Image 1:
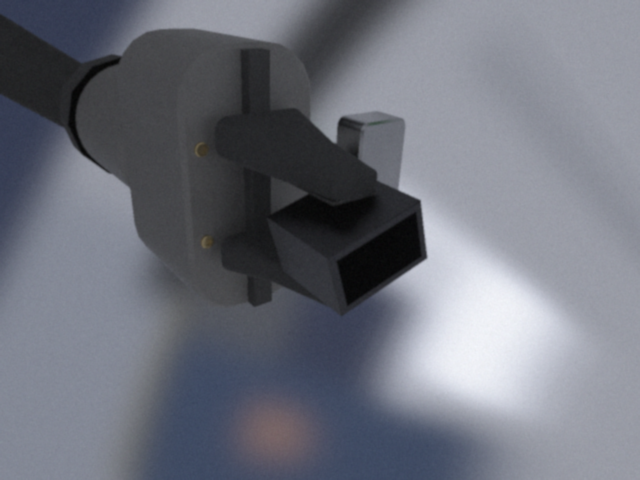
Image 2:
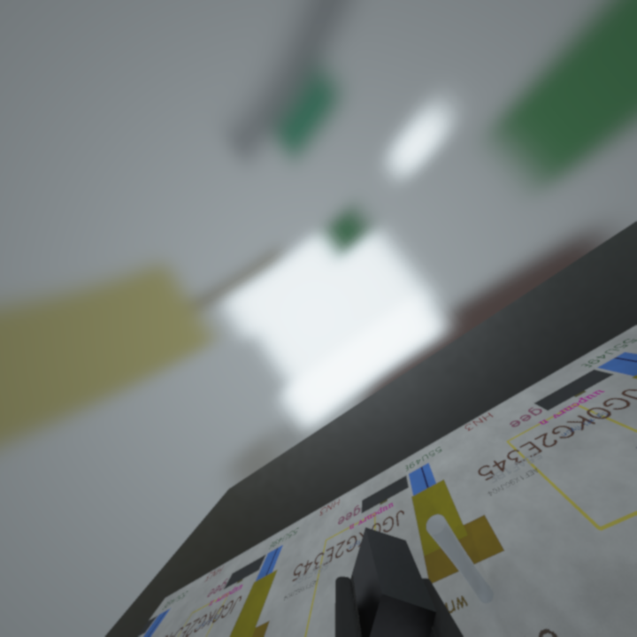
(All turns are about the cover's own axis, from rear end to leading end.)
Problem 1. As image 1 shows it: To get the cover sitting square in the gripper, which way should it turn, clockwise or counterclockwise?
clockwise

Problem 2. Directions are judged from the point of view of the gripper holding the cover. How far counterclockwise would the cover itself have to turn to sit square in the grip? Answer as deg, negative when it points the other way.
+17
